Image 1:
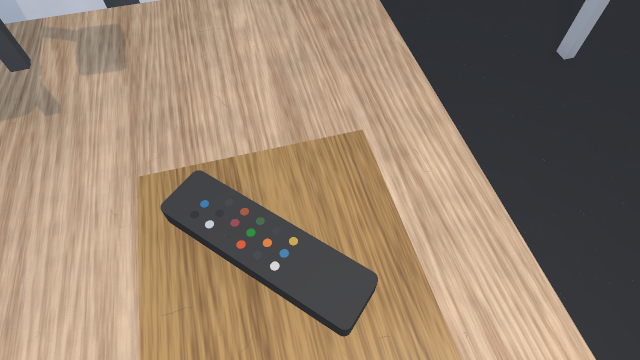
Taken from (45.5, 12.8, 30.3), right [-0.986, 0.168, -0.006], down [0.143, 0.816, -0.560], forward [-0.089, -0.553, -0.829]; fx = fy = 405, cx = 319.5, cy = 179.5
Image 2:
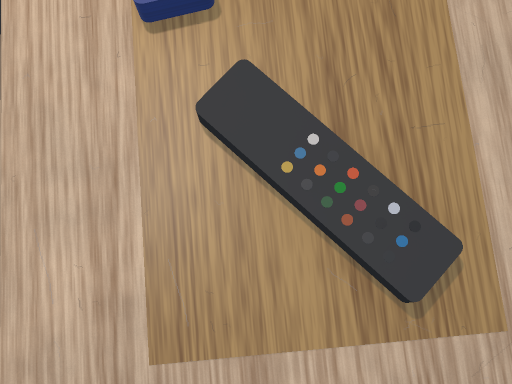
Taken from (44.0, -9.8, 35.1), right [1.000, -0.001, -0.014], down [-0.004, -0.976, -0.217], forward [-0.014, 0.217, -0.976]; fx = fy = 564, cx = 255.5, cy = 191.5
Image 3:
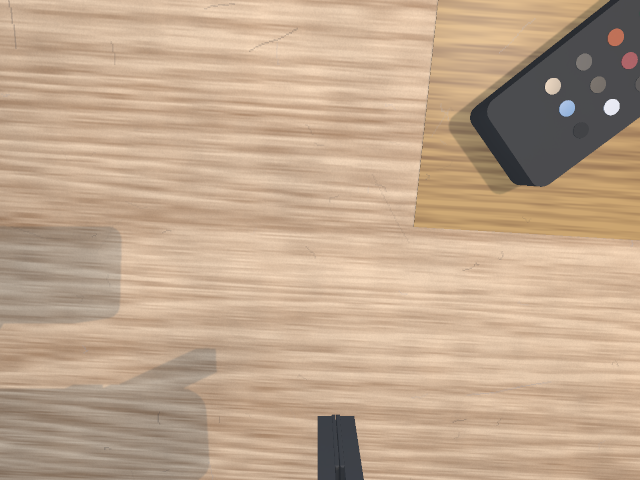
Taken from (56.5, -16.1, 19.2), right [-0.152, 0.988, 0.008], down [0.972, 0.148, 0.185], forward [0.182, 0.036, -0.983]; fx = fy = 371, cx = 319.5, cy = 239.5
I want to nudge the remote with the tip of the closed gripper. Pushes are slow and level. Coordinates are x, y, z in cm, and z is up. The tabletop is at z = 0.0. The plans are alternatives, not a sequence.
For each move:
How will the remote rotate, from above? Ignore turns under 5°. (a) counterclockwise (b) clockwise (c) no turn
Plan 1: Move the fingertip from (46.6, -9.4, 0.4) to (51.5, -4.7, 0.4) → a
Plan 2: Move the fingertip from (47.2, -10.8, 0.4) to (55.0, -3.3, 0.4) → a
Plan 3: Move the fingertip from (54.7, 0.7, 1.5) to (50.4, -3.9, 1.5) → b
